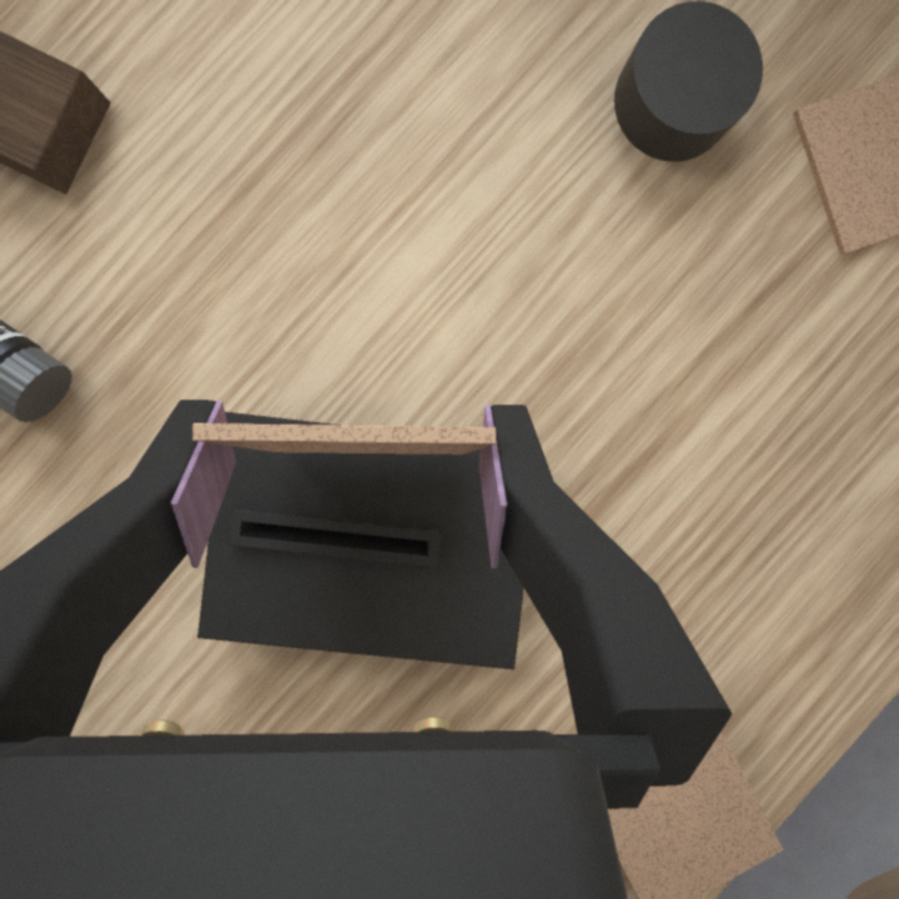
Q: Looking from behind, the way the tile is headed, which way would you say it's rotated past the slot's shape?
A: Counterclockwise.

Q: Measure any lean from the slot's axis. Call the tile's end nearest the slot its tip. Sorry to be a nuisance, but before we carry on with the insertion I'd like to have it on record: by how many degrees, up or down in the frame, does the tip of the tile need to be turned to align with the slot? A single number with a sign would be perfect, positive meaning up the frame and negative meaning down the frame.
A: +3°

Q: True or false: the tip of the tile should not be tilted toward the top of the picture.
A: False

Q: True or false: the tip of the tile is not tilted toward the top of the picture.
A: True

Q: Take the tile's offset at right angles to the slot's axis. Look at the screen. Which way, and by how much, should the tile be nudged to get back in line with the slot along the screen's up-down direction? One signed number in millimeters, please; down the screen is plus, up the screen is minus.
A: +31.4 mm

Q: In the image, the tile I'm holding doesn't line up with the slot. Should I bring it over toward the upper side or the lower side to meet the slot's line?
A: lower

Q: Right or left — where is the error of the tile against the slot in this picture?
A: Right

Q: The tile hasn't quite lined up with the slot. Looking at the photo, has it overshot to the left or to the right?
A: It has overshot to the right.
